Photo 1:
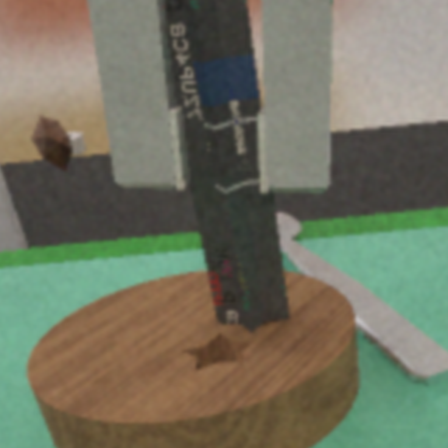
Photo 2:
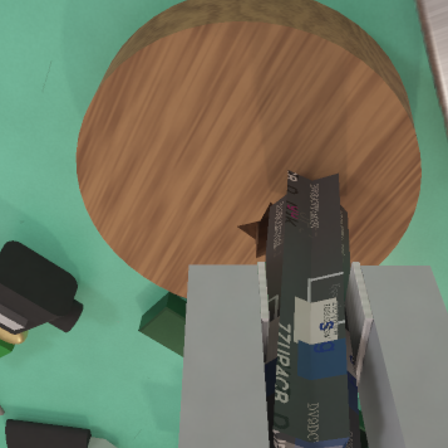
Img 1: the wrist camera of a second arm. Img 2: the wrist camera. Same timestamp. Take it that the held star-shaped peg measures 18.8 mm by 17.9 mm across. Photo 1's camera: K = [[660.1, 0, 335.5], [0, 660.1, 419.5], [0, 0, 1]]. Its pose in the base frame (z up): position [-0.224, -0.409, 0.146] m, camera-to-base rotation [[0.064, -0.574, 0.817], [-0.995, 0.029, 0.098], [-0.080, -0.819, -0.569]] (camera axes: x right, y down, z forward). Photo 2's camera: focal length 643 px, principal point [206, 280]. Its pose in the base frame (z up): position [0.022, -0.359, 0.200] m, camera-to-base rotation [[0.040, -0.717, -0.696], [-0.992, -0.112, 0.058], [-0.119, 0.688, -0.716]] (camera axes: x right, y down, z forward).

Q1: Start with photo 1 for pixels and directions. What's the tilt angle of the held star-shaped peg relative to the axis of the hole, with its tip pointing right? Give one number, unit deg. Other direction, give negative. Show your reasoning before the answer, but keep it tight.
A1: Tip at [255, 317]
50 mm back along its center line: [220, 107]
If it were straight, that would be at [221, 108]
The difference has a component of 0.7 px left
At about 4.65 px/mm, that's 0.7 / 4.65 = 0.2 mm
Its tail end leans asin(0.2 / 50) = 0° that way
Answer: 0
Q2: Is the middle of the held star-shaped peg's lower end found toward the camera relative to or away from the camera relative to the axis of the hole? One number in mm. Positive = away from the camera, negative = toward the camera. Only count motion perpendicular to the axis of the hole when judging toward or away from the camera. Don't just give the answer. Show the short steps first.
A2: Photo 1: tip at [255, 317], hole at [219, 351]
Photo 2: tip at [309, 197], hole at [275, 233]
Let g be the gap along the axis, d the offset away from photo 1's camera, and s the offset to the right in photo 1
s ≈ 10.3 mm
In photo 1 it looks 6.7 mm out along the axis: 0.89 g + 0.46 d - 0.02 s = 6.7
In photo 2 it looks -9.1 mm out along the axis: 0.64 g - 0.76 d - 0.16 s = -9.1
Solving: g = 1.9 mm, d = 11.4 mm
Answer: 11.4
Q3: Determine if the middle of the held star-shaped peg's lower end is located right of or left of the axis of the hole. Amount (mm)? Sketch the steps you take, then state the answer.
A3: Tip at [255, 317], hole at [219, 351]
Gap along the axis ≈ 1.9 mm
Pushed straight in, it lands at [256, 324]
Its miss has a component of 41.2 px right
Scale that way ≈ 3.99 px/mm
Offset = 41.2 / 3.99 = 10.3 mm
Answer: right, 10.3 mm
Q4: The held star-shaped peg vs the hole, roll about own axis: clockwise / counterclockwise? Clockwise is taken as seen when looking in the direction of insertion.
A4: counterclockwise
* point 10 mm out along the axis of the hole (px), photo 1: [212, 313]
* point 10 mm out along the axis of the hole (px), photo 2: [273, 259]
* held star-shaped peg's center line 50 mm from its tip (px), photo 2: [307, 357]
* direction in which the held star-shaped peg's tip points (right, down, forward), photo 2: [0.12, -0.68, 0.72]
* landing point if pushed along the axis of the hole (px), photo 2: [309, 193]
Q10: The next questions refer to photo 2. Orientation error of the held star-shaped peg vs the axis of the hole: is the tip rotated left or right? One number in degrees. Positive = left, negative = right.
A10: 0
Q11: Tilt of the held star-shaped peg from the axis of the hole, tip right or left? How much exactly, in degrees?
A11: 0°
